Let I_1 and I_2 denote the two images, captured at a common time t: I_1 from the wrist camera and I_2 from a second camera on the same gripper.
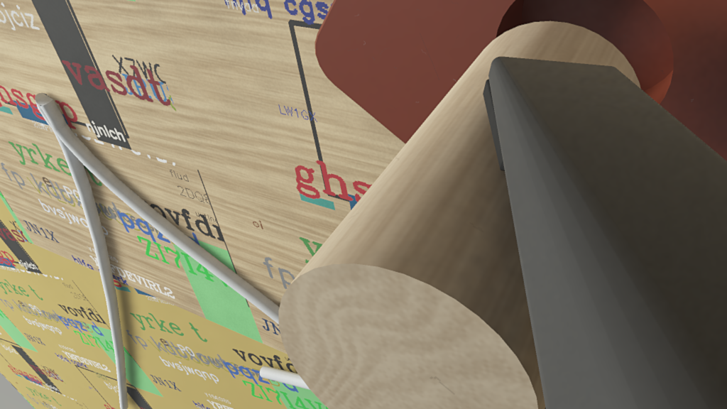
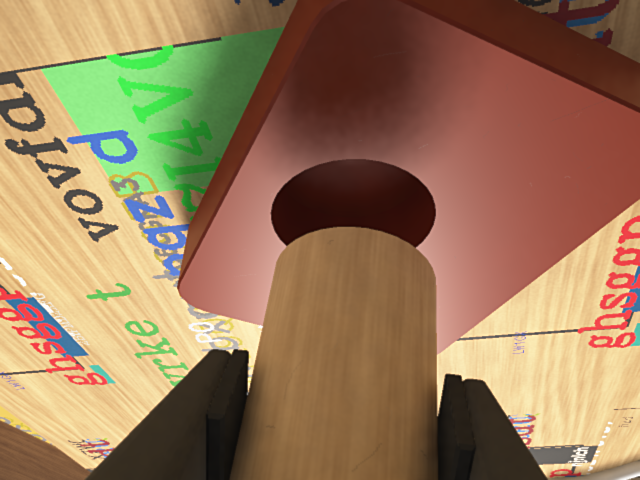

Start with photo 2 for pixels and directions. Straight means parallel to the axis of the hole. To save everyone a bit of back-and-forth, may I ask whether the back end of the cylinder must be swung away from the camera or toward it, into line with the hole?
Away
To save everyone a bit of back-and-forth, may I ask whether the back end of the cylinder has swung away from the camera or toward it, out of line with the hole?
Toward
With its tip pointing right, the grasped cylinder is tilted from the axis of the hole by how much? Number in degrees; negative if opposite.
6
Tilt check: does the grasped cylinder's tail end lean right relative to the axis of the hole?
No
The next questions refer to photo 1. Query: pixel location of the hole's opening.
(578, 62)
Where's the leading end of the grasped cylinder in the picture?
(550, 105)
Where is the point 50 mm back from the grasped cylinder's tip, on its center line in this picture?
(438, 303)
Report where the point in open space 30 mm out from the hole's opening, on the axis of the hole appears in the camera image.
(518, 156)
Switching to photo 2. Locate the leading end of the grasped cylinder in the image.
(354, 282)
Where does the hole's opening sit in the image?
(352, 218)
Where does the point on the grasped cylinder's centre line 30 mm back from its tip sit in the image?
(337, 442)
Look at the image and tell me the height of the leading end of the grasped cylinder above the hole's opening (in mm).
15.1 mm
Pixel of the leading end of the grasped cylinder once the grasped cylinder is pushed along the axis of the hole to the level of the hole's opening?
(352, 219)
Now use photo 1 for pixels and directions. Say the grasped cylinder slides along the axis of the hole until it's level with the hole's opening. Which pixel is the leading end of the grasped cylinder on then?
(577, 61)
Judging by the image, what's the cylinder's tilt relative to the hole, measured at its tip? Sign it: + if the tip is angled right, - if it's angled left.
-2°
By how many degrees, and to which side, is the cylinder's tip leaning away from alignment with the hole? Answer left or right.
2 degrees, left
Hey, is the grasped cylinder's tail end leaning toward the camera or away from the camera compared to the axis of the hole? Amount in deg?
Toward, 6 degrees
